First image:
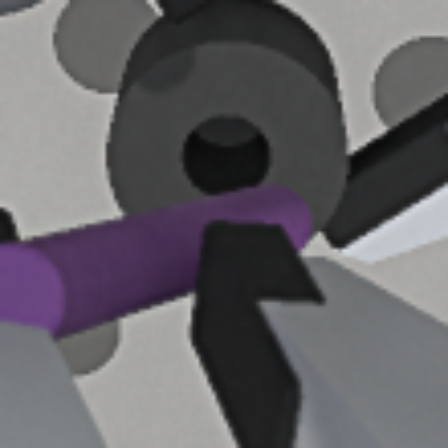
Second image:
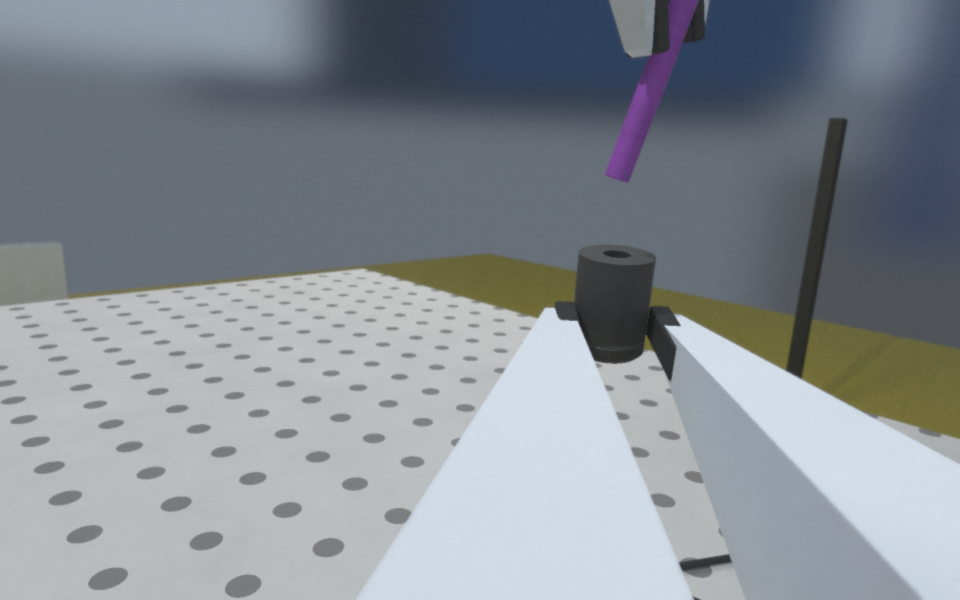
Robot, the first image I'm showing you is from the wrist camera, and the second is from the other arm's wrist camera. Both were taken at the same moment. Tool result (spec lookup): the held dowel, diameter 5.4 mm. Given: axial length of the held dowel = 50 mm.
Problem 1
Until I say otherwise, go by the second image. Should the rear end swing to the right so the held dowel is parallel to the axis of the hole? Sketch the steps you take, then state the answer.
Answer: Tip at (616, 179)
30 mm back along its center line: (669, 38)
If it were straight, that would be at (632, 27)
The difference has a component of 38.9 px to the right
At about 5.1 px/mm, that's 38.9 / 5.1 = 7.6 mm
Its rear end leans asin(7.6 / 30) = 15° that way, so its tip points to the left
Final answer: No

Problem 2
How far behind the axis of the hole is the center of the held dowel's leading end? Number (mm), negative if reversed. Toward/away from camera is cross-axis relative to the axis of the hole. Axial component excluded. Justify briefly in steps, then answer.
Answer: The second image: tip at (616, 179), hole at (617, 254)
The first image: tip at (272, 224), hole at (226, 157)
Let g be the gap along the axis, d the offset away from the second image's camera, and s the offset to the right in the second image
s ≈ -1.9 mm
In the second image it looks 16.0 mm out along the axis: 0.97 g + 0.25 d = 16.0
In the first image it looks 3.2 mm across the axis (right is positive): -0.9 d - 0.44 s = 3.2
Solving: g = 17.2 mm, d = -2.6 mm
Final answer: -2.6

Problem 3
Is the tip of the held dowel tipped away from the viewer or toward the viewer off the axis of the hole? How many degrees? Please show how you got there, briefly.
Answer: If it were straight, the held dowel would be seen about 82° from end-on
It's seen about 92° from end-on
Its rear end leans 92 - 82 = 10° away from the viewer, so its tip points toward the viewer
Final answer: 10° toward
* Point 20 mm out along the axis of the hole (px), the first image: (223, 223)
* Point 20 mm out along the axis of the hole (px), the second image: (627, 165)
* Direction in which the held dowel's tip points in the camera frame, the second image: [-0.32, 0.92, 0.22]
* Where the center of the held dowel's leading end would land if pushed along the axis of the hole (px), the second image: (608, 256)
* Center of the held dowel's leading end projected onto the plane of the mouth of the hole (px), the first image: (270, 166)

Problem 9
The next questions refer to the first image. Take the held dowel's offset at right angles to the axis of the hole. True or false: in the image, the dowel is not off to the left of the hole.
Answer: True

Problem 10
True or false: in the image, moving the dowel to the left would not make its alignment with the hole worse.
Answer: True
